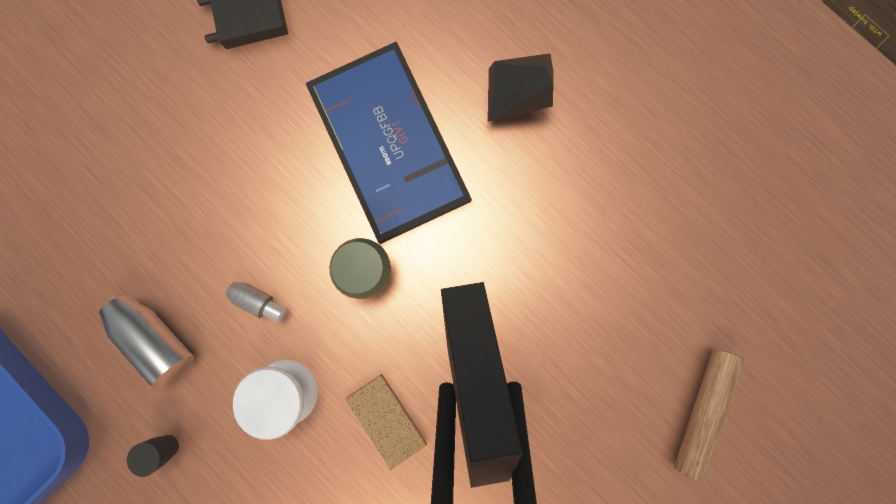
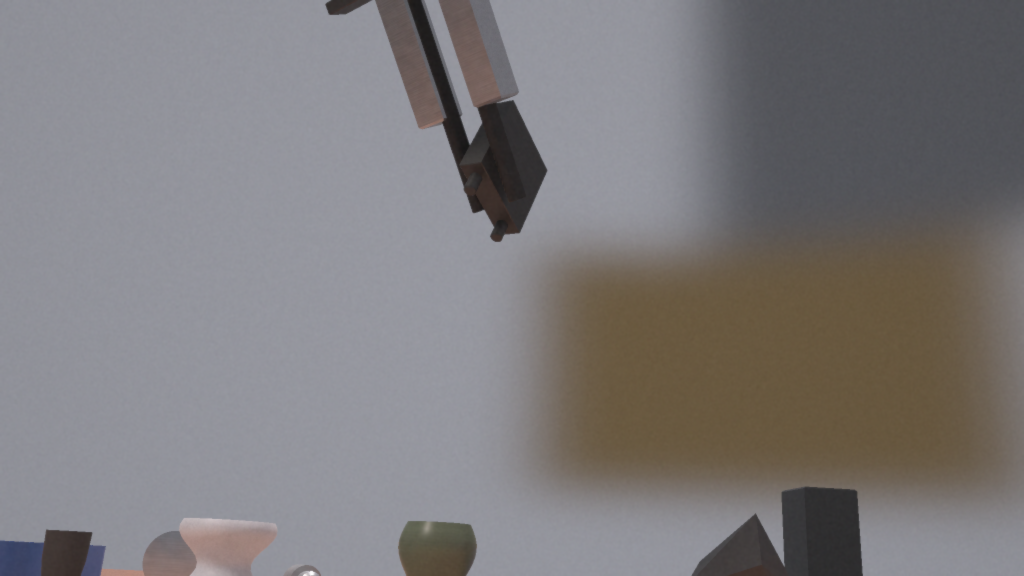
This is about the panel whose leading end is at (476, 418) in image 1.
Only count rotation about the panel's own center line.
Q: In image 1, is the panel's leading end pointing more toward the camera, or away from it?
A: away
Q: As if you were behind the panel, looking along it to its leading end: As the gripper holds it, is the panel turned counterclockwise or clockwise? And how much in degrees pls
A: counterclockwise, 9 degrees
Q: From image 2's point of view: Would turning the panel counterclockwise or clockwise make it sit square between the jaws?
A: counterclockwise
